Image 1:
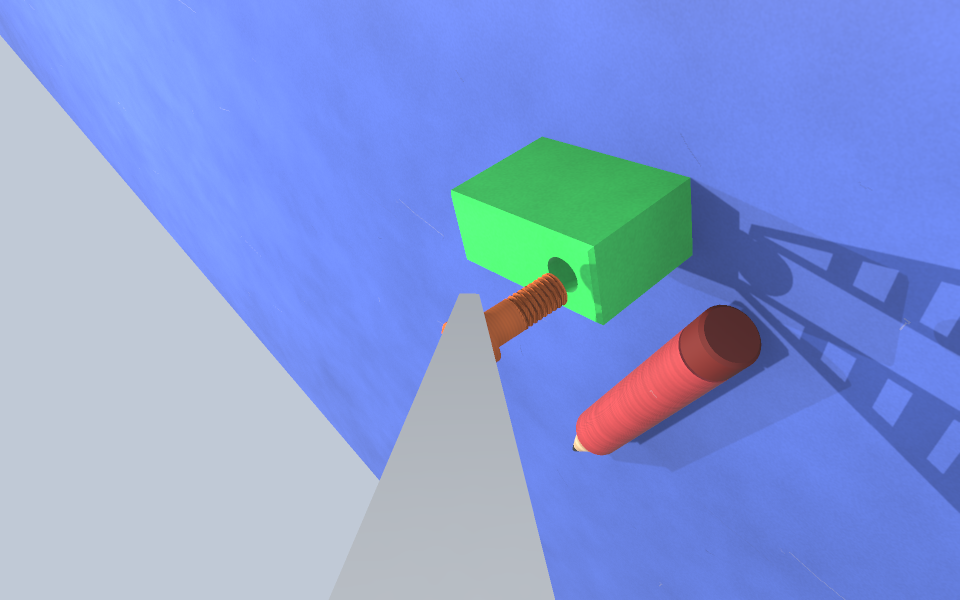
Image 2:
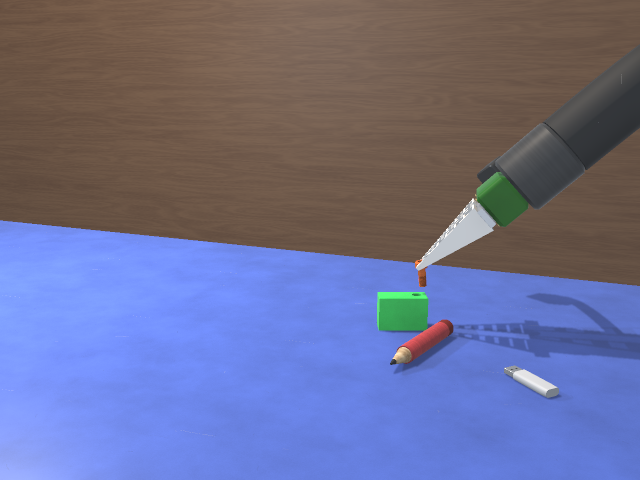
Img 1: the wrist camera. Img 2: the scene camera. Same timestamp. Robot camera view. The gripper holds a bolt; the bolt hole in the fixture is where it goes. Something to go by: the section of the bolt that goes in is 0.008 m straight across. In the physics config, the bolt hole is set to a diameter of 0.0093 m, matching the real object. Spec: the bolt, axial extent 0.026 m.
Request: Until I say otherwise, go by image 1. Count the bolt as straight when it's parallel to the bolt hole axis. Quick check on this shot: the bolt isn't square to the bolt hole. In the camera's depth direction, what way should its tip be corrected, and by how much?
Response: Away from the camera, 7°
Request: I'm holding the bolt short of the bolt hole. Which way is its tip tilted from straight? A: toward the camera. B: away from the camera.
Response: A
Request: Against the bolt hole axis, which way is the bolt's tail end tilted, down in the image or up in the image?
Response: Up
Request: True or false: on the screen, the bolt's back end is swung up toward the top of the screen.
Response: True
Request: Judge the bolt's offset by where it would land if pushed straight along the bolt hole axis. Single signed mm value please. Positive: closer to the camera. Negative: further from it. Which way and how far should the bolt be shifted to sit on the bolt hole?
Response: -7.6
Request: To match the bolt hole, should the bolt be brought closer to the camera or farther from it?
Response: Farther
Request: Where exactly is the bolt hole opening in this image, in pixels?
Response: x=562, y=274
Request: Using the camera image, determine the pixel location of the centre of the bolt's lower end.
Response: x=556, y=288
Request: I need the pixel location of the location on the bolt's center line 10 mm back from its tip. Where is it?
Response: x=519, y=311
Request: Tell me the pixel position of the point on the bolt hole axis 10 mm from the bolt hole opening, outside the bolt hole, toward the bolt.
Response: x=531, y=297
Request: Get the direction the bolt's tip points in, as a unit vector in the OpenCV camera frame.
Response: [0.80, -0.50, 0.33]
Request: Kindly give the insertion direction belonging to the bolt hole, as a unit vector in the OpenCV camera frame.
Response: [0.74, -0.51, 0.44]
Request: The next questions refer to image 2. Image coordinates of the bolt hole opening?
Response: x=416, y=294
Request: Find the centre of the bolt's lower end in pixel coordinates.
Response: x=422, y=285
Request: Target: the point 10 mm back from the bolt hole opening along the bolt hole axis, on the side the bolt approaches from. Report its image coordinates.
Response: x=417, y=285
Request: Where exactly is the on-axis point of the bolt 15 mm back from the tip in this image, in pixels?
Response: x=421, y=271
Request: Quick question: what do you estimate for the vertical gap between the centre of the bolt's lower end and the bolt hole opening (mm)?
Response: 8.0
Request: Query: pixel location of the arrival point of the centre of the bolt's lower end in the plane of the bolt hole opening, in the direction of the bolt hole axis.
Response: x=422, y=293
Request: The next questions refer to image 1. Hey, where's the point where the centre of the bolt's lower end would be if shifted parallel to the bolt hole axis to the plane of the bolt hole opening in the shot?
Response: x=582, y=269
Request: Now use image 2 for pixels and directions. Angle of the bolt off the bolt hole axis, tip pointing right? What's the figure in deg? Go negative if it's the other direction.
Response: 6
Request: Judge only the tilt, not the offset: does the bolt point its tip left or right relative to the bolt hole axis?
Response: Right
